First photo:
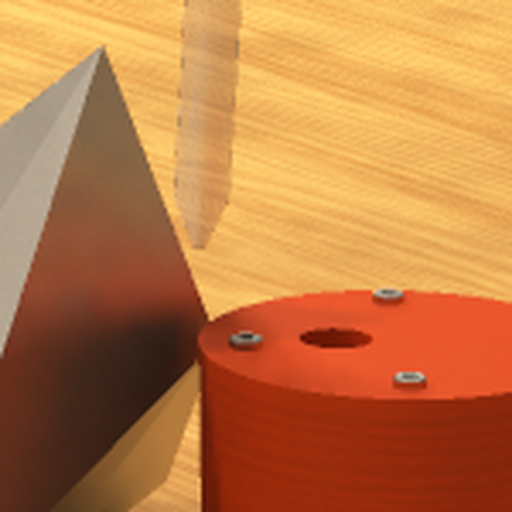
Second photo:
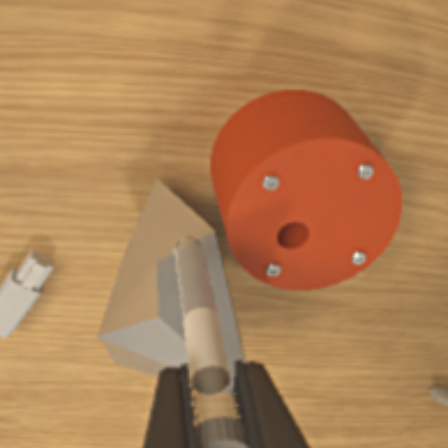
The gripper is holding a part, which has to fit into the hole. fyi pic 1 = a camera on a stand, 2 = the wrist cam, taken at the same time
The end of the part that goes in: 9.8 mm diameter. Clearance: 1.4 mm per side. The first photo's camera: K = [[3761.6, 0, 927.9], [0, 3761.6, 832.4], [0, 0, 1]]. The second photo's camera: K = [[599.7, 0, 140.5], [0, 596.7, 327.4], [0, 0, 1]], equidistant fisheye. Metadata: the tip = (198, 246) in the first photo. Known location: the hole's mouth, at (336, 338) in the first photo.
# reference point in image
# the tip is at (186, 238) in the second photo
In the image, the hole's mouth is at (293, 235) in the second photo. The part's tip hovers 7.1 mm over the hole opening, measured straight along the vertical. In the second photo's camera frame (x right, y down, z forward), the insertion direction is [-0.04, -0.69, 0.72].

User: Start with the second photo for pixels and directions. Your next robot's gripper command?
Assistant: Swing the part's tail end 7° further from the camera, pivoting on its tip. Move the part 37 mm to the right and 18 mm further from the camera. Then push it straight in.
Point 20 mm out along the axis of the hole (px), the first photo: (336, 224)
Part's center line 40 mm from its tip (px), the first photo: (211, 19)
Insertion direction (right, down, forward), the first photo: [-0.06, 0.92, 0.39]
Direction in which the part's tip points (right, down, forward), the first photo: [-0.12, 0.95, 0.29]
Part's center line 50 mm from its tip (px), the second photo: (201, 324)
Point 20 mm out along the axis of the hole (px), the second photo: (306, 269)
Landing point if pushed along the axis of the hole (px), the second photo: (184, 226)
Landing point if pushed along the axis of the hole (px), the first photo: (199, 284)

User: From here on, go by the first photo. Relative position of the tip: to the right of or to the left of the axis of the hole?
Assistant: Left

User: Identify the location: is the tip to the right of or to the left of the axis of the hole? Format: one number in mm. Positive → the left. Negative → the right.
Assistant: +24

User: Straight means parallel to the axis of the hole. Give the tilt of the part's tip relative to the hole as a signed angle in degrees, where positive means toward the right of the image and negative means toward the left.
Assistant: -4°
